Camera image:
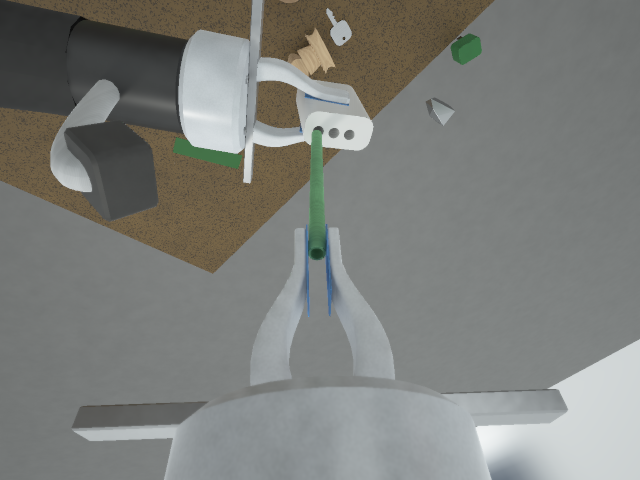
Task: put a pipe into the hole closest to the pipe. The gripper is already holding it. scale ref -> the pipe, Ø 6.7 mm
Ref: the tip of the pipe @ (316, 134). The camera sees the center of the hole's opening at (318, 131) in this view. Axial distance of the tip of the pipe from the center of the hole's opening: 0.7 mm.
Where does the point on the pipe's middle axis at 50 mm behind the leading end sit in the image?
(316, 168)
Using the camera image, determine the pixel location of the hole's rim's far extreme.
(319, 136)
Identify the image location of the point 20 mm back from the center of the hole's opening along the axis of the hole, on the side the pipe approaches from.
(322, 145)
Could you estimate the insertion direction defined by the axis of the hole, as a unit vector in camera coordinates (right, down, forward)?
[-0.13, -0.66, 0.74]
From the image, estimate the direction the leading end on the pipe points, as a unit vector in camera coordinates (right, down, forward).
[-0.01, -0.59, 0.81]
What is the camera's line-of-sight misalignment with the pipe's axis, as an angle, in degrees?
20 deg
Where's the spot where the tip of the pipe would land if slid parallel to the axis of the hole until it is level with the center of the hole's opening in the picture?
(316, 134)
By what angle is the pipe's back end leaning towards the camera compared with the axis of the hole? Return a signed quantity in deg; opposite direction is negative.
8
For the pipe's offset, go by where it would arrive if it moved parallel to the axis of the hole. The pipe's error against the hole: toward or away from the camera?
Away
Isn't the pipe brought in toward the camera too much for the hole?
No
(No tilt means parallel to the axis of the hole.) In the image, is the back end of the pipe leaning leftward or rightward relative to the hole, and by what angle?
Leftward, 5°
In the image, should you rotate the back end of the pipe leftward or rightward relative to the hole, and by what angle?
Rightward, 5°
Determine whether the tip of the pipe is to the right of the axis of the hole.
no
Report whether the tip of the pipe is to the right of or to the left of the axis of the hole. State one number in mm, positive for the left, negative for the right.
1.6
